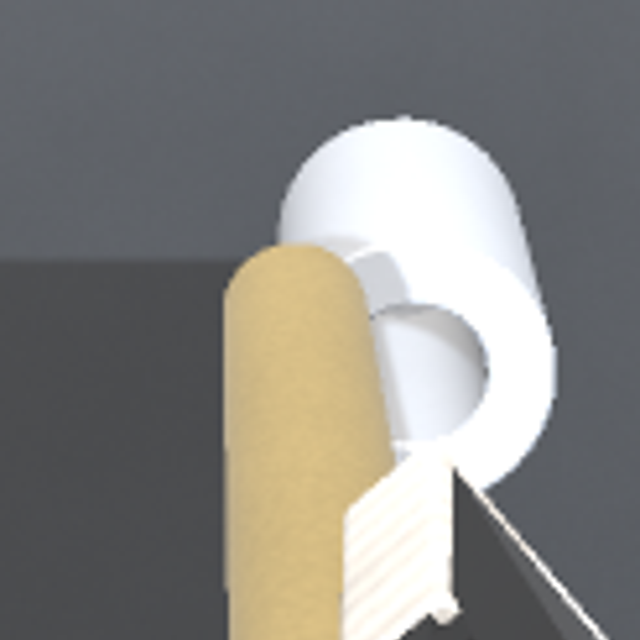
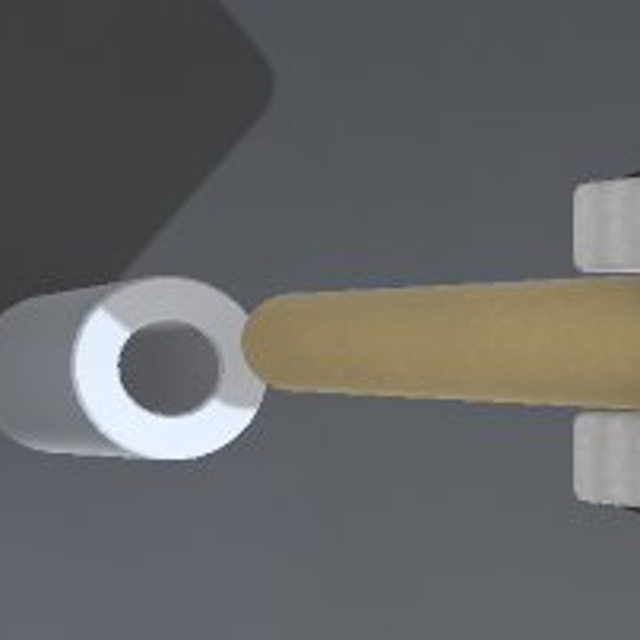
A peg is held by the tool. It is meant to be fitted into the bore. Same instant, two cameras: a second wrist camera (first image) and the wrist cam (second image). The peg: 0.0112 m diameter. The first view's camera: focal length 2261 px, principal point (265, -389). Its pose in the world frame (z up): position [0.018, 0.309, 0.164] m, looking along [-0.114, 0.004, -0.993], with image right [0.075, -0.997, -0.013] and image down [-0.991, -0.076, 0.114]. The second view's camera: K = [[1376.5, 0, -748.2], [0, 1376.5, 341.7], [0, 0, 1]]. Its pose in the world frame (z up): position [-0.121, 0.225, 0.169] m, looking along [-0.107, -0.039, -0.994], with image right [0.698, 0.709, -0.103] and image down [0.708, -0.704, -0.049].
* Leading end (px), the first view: (295, 314)
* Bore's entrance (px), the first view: (416, 376)
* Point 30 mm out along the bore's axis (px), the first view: (440, 582)
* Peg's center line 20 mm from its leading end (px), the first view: (307, 431)
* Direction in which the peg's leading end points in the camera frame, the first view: [-0.03, -0.08, 1.00]
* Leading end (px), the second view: (293, 342)
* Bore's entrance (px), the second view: (170, 367)
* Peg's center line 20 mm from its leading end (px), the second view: (420, 342)
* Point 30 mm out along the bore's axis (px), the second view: (342, 357)
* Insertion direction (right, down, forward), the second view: [0.10, 0.05, 0.99]
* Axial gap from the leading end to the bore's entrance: 4 mm
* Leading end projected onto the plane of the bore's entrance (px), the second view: (271, 343)
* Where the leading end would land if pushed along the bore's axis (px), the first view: (295, 292)
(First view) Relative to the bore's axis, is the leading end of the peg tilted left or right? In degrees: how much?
2 deg left
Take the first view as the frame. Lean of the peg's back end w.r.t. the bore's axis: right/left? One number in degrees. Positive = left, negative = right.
-2
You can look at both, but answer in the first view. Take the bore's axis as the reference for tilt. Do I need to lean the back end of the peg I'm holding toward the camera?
No.
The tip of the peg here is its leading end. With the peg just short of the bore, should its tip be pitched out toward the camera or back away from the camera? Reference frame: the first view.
Out toward the camera
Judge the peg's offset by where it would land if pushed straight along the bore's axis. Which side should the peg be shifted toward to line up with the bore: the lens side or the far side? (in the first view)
the far side
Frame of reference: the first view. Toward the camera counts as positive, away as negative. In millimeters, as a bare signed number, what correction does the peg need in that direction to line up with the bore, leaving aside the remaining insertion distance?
-7
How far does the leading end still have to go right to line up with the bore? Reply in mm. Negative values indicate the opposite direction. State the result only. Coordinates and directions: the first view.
9
